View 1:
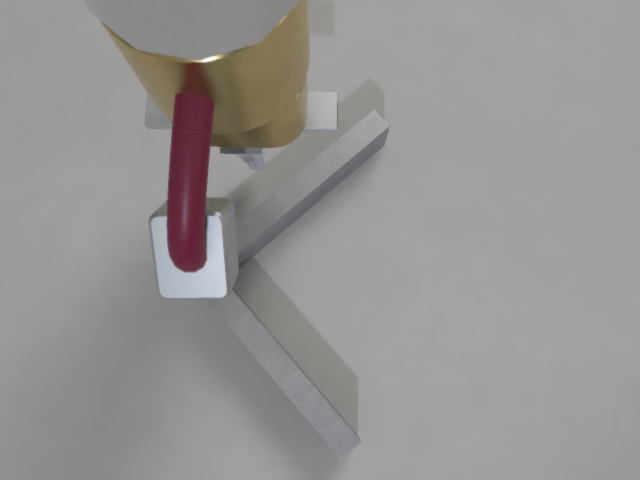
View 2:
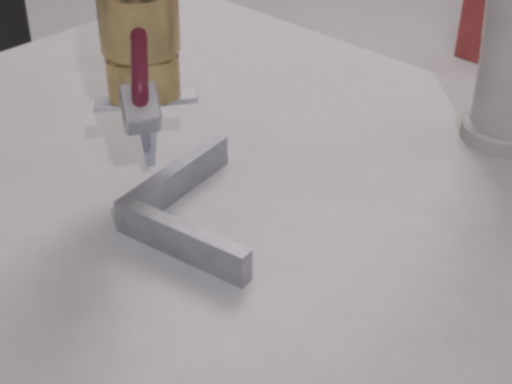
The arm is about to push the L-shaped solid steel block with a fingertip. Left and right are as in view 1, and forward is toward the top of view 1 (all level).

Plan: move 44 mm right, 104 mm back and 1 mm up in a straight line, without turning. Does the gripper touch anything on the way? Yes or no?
Yes
